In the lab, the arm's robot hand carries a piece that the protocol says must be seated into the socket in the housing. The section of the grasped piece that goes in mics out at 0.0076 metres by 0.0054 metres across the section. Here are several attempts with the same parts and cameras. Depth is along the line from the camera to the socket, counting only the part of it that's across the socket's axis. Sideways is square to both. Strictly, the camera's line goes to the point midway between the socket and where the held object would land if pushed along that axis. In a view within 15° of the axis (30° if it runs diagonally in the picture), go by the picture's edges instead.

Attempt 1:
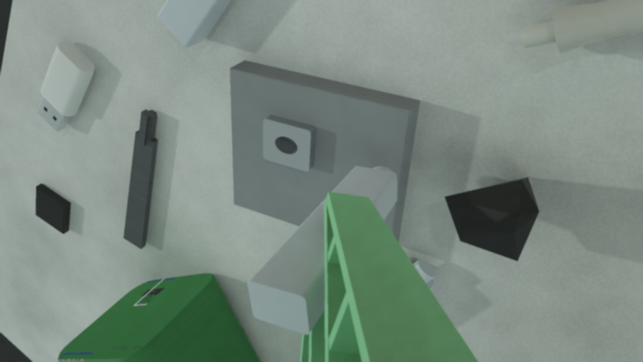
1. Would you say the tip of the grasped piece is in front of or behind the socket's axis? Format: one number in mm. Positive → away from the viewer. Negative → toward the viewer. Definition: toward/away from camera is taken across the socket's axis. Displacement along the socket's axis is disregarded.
-19.1
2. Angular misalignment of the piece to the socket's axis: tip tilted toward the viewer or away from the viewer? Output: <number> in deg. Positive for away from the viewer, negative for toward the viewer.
-2
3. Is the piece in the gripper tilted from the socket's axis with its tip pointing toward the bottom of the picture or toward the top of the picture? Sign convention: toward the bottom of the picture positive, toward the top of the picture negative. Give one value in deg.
-1
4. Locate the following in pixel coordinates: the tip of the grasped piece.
[383, 174]
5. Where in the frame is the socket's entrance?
[286, 145]
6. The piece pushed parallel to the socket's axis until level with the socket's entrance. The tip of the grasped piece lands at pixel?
[384, 172]

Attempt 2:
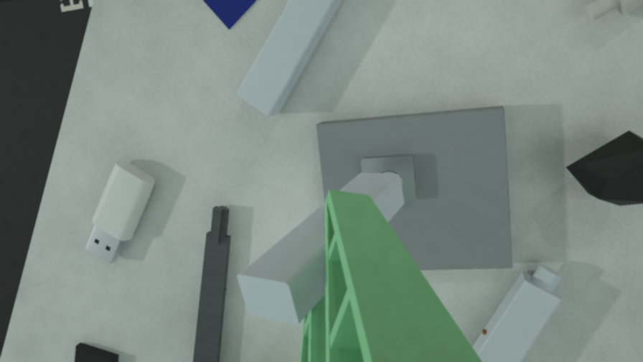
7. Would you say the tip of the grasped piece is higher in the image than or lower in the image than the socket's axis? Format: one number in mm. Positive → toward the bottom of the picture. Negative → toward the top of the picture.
-3.8
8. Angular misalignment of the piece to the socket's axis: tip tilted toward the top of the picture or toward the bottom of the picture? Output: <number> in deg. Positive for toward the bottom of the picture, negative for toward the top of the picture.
-15
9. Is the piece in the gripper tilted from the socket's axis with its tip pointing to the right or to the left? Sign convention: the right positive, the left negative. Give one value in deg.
+19
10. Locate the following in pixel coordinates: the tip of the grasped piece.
[390, 180]
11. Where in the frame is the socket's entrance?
[388, 179]
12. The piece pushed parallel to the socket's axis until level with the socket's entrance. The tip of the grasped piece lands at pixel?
[397, 168]

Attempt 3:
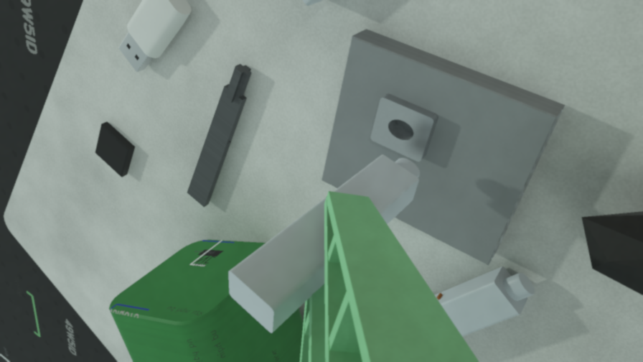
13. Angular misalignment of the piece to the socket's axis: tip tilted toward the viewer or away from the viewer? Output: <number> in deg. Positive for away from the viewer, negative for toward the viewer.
-14
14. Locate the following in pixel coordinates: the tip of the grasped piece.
[409, 167]
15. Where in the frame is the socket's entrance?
[400, 129]
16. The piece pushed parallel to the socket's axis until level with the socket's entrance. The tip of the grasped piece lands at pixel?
[419, 157]

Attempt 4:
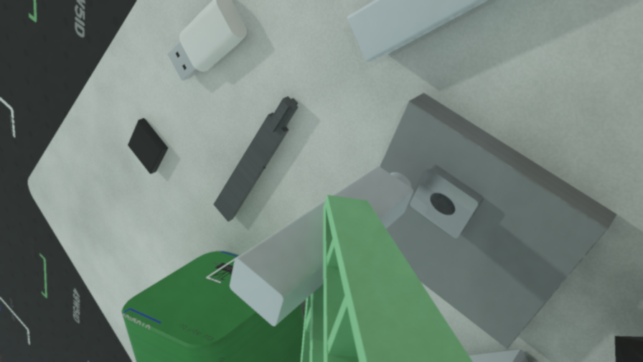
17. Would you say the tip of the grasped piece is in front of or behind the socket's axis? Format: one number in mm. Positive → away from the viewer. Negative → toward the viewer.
+4.5
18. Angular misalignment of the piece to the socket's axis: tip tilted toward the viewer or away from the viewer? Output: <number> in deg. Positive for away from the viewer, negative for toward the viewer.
-2
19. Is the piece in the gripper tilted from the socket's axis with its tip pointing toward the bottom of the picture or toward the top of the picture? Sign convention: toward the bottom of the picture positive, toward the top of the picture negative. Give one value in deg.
-1
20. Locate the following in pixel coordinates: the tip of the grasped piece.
[400, 181]
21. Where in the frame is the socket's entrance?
[442, 204]
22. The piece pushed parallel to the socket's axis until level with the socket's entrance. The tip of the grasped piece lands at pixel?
[404, 178]
